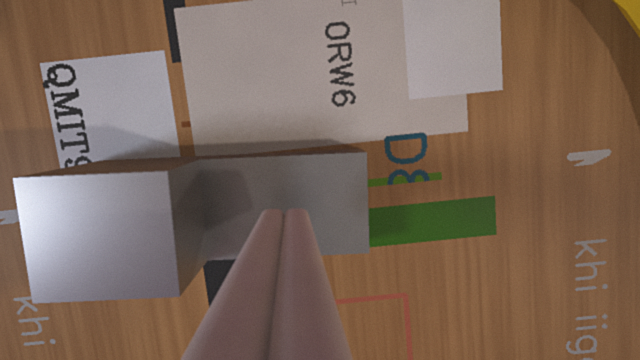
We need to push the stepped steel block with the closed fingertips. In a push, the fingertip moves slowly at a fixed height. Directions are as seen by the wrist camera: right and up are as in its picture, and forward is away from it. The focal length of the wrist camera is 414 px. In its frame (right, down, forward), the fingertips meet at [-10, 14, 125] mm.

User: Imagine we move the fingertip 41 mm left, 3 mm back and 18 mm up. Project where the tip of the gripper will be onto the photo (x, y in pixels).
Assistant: [145, 165]

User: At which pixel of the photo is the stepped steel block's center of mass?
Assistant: [187, 213]

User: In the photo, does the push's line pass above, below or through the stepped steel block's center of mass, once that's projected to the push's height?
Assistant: Above it

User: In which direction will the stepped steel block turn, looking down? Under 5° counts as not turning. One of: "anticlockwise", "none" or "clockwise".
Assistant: anticlockwise

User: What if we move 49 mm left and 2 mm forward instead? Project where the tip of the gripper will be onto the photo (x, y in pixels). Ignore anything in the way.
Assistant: [126, 225]

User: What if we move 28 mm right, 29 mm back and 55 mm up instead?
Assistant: [396, 2]

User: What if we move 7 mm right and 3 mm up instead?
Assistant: [308, 214]

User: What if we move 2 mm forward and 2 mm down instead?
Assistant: [286, 231]

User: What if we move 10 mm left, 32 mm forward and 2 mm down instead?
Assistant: [266, 221]

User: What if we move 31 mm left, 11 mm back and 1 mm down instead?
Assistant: [171, 235]

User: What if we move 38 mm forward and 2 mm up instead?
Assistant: [293, 209]
